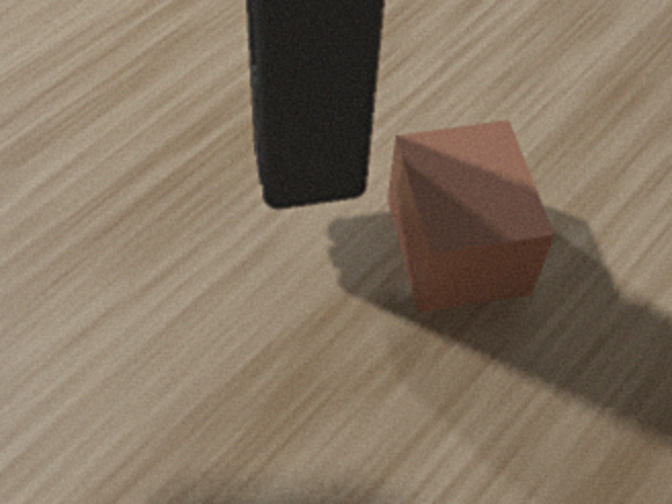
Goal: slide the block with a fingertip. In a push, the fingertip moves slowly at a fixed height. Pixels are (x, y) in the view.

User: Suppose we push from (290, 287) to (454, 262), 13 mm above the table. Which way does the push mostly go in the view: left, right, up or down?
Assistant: right

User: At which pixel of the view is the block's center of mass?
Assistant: (464, 215)

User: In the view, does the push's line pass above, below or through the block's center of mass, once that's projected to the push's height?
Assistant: Below it

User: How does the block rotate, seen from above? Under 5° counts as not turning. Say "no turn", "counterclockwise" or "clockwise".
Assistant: counterclockwise
